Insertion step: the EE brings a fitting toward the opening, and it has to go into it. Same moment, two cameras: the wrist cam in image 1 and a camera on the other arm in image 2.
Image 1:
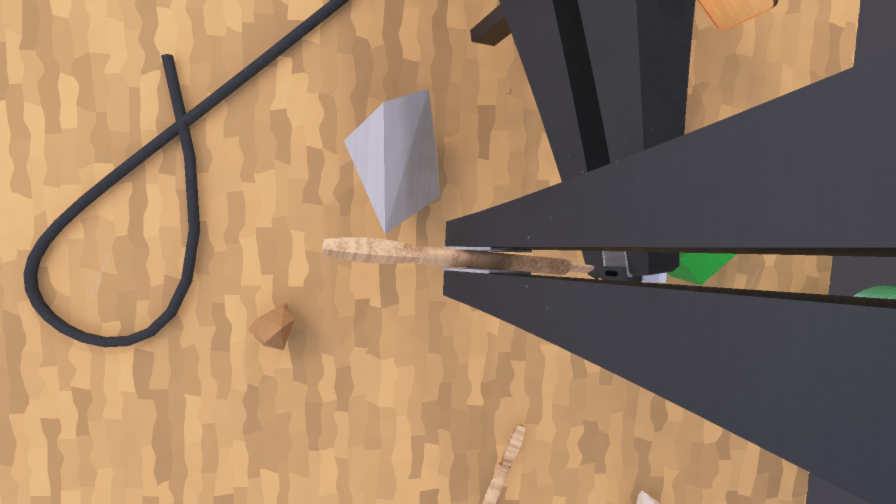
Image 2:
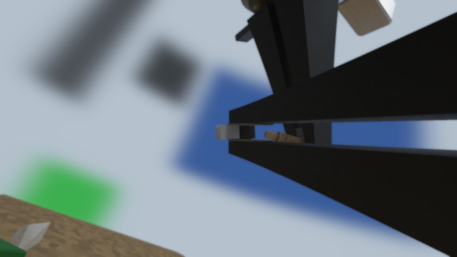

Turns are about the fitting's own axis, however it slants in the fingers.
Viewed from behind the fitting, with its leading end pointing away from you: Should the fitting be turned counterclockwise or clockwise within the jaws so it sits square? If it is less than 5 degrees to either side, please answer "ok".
Clockwise

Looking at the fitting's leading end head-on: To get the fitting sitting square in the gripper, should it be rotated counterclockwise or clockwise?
Counterclockwise

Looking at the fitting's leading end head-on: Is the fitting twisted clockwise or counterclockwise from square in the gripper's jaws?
Clockwise

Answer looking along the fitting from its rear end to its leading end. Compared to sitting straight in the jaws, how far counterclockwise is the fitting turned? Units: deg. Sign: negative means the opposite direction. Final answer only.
20
